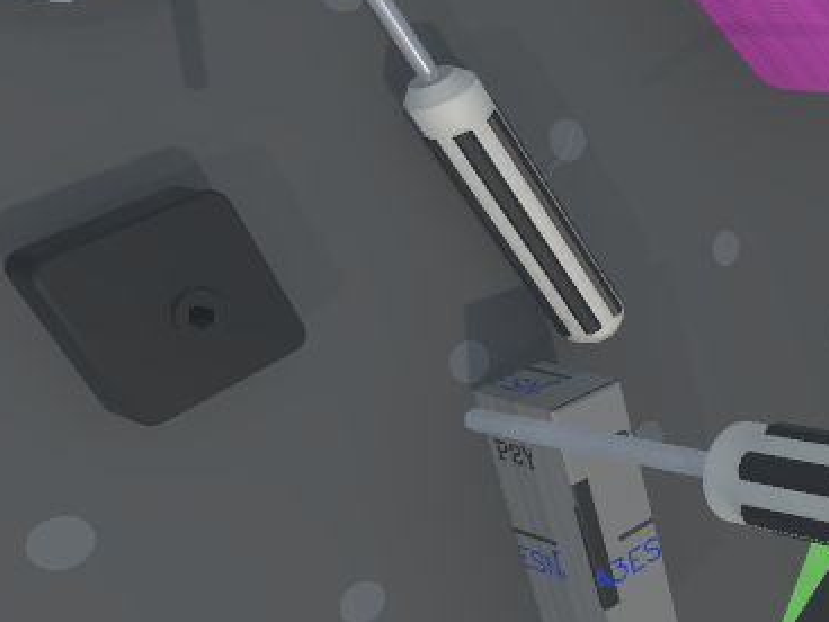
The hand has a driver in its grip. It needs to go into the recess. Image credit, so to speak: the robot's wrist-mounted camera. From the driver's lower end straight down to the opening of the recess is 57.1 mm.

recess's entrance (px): (202, 315)
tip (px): (473, 419)
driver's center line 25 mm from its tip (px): (575, 439)
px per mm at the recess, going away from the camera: 6.3
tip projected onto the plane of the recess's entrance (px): (278, 364)
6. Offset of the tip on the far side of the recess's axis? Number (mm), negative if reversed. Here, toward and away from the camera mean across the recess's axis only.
+15.0
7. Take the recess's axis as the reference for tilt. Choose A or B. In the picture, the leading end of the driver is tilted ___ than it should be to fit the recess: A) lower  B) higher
A
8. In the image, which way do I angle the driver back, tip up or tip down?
Tip up
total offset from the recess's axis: 15.7 mm
